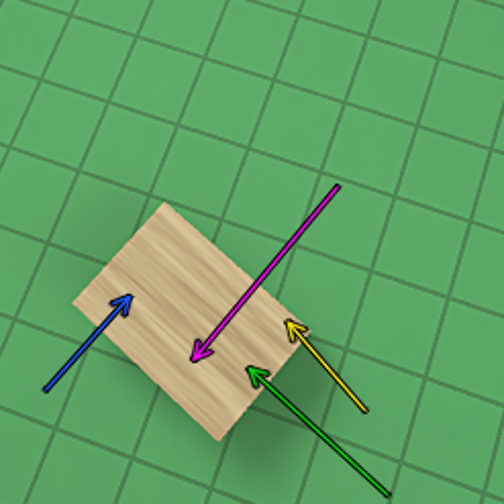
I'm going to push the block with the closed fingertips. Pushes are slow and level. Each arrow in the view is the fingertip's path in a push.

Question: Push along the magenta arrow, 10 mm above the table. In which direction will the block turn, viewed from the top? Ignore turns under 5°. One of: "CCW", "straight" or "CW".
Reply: CW
